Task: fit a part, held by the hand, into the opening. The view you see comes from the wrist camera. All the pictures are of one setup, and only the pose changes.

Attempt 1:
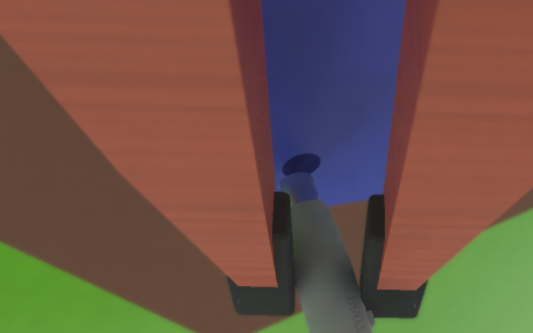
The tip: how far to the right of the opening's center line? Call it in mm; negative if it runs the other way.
-1.8
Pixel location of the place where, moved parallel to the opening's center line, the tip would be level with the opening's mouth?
(291,169)
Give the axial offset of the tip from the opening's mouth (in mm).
2.5

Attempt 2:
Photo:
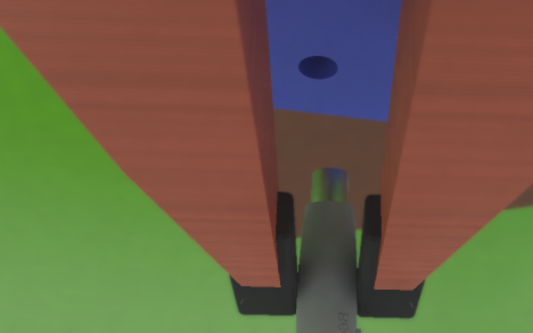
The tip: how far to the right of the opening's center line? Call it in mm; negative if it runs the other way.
+2.6
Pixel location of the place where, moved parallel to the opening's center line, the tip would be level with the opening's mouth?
(332,66)
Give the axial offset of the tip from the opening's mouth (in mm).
20.5
